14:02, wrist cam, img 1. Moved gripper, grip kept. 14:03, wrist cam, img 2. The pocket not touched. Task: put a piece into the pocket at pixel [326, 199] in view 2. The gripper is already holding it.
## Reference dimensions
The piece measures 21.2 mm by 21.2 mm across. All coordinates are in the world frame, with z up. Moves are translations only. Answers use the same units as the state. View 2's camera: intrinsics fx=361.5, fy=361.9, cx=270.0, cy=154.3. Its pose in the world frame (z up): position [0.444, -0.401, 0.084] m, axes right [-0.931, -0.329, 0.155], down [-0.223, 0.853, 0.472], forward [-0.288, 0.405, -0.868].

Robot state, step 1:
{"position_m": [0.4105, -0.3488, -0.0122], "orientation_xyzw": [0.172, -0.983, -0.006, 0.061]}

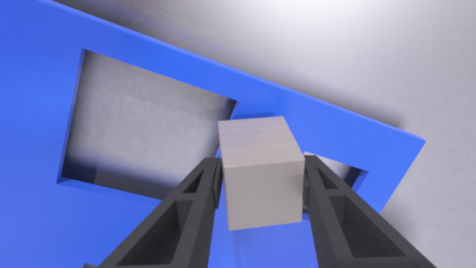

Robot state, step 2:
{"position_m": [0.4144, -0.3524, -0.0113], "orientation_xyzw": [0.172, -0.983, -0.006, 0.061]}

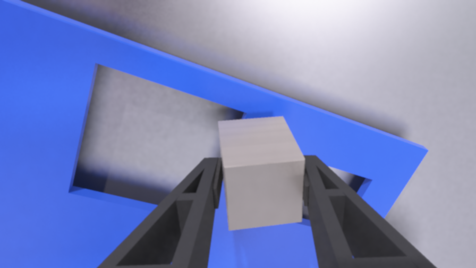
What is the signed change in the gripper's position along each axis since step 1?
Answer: [0.0039, -0.0036, 0.0009]

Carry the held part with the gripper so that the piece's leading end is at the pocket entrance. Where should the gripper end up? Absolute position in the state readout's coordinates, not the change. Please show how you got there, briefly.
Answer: Now at [0.4144, -0.3524, -0.0113]
Move by [-0.0389, 0.0184, -0.0073]
x: 0.4144 - 0.0389 = 0.3755
y: -0.3524 + 0.0184 = -0.3340
z: -0.0113 - 0.0073 = -0.0186
Answer: [0.3755, -0.3340, -0.0186]

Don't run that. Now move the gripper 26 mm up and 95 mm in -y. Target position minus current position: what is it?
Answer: [0.0000, -0.0950, 0.0260]
